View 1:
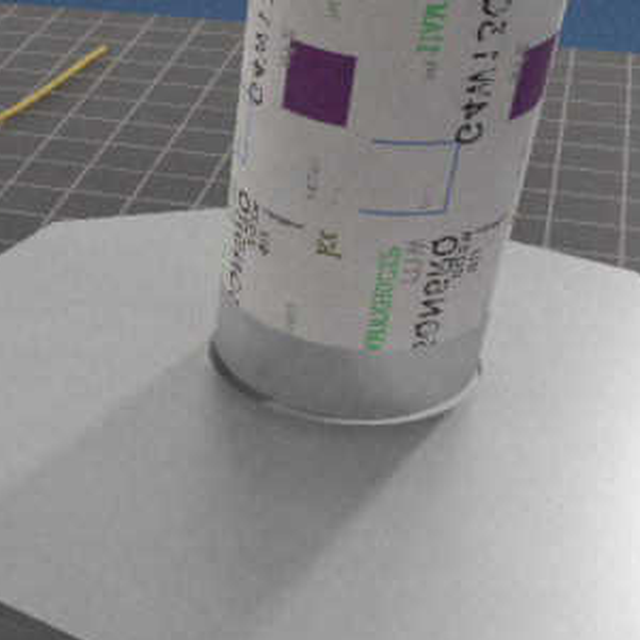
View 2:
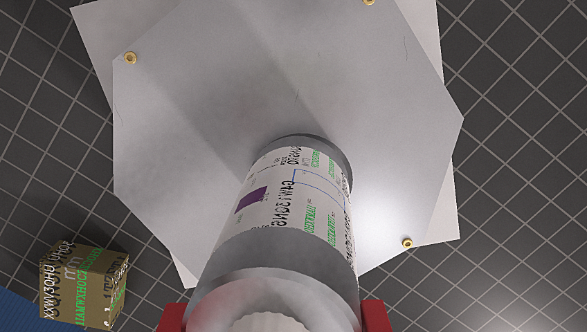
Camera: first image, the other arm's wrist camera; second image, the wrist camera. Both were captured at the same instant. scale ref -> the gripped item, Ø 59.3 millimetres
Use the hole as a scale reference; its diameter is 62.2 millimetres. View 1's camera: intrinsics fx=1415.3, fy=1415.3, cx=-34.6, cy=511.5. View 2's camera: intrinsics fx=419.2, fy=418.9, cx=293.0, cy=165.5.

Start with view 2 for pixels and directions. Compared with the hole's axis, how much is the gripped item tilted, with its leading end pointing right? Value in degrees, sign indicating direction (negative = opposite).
3
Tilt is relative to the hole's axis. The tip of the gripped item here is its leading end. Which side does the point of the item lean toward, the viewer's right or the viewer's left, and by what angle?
The viewer's right, 3°
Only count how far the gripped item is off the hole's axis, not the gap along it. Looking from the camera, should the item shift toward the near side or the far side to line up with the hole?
Far side
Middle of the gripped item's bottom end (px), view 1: [343, 350]
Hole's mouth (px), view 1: [342, 353]
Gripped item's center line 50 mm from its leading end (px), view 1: [377, 149]
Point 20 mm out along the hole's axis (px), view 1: [353, 275]
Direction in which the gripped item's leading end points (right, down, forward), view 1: [0.02, 0.77, 0.64]
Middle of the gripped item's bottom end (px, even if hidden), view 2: [298, 181]
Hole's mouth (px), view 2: [301, 182]
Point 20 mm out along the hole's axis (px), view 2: [301, 196]
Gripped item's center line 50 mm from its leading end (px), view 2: [291, 223]
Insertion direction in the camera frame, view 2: [0.03, -0.38, 0.92]
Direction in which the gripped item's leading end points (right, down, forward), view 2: [0.08, -0.38, 0.92]
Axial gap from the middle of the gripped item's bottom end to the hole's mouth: 1.7 mm
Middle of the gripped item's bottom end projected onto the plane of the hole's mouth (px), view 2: [298, 180]
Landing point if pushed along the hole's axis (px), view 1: [342, 357]
